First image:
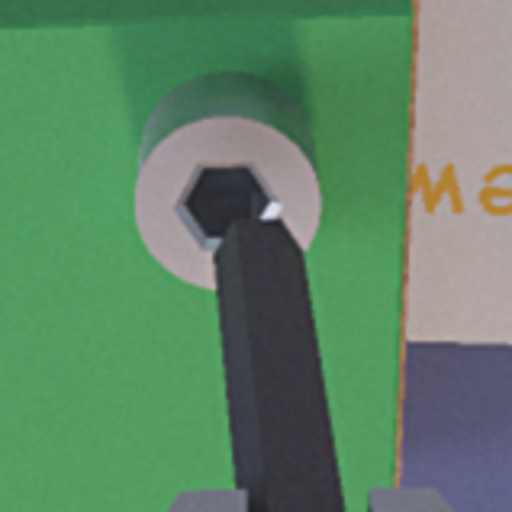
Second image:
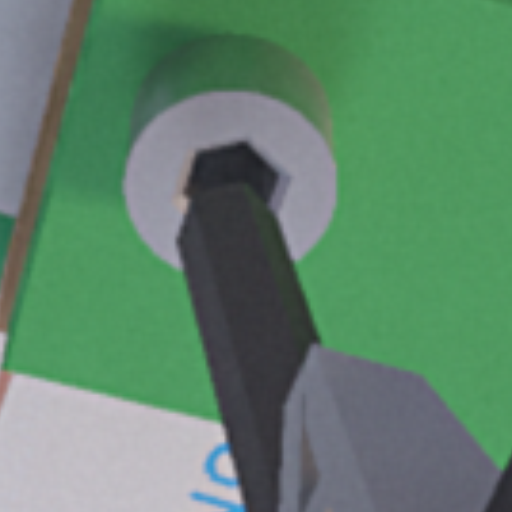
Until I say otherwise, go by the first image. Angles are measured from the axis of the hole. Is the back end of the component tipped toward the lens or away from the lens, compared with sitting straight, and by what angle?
Away from the lens, 8°

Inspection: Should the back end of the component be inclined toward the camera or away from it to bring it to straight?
The back end should be inclined 8° toward the camera.

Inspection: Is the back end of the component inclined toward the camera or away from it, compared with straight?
The back end is inclined 8° away from the camera.

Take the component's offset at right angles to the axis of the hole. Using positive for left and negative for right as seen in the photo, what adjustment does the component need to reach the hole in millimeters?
+3 mm

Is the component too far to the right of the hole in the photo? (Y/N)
Y

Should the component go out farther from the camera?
Yes

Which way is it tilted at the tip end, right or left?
left

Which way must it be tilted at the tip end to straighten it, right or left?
right

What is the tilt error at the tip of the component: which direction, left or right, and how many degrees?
Left, 4°
